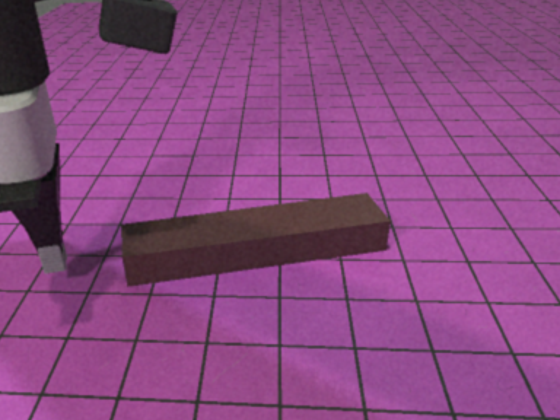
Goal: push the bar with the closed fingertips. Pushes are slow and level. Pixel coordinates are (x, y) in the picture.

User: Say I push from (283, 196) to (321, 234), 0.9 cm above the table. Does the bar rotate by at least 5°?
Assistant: Yes.
